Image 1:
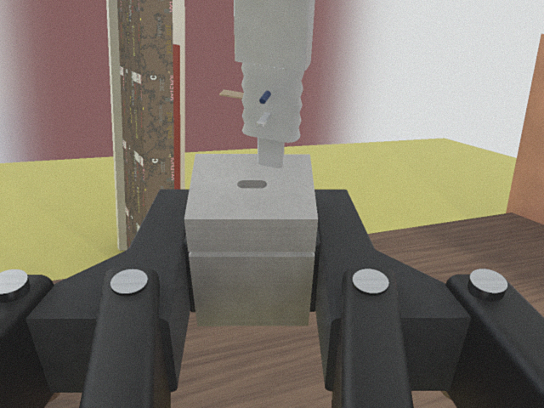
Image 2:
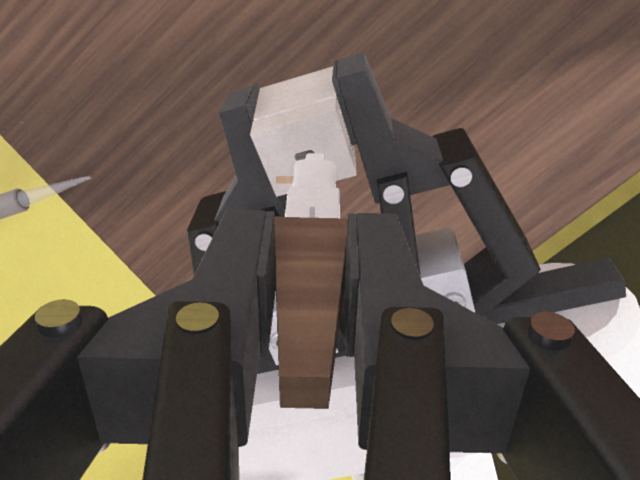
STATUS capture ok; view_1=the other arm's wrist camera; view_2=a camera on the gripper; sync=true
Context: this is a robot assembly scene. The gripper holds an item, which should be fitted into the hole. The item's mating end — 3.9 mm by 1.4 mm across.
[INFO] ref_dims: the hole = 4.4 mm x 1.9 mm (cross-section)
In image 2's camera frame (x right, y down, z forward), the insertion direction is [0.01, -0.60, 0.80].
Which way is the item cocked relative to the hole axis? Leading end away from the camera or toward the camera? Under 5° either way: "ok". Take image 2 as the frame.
ok

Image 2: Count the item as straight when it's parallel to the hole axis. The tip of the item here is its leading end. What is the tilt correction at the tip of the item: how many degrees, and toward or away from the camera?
2° toward the camera

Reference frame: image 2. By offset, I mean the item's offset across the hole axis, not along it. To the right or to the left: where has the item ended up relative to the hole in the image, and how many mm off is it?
To the right, 2.2 mm

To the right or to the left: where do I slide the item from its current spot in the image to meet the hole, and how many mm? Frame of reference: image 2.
To the left, 2.2 mm

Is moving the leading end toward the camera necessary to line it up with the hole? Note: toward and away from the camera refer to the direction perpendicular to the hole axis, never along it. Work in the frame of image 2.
no

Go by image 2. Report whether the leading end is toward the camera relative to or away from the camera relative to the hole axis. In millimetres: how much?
1.6 mm toward

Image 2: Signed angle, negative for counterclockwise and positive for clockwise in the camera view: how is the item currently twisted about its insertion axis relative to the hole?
19°

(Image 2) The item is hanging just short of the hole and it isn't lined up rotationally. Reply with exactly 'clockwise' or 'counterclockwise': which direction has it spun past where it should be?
clockwise

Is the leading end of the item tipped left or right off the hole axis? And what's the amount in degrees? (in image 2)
0°
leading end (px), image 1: (270, 164)
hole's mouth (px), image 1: (252, 184)
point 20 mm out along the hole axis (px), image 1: (250, 54)
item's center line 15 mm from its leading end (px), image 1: (272, 64)
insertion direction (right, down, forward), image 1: [-0.01, 0.77, 0.64]
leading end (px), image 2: (315, 156)
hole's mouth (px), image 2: (304, 155)
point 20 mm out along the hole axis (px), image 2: (301, 209)
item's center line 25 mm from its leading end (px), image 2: (312, 223)
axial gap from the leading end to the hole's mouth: 3.0 mm
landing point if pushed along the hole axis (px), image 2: (315, 149)
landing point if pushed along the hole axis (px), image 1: (270, 181)

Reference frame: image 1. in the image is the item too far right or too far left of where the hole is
too far right

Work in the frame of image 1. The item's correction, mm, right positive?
-2.7 mm
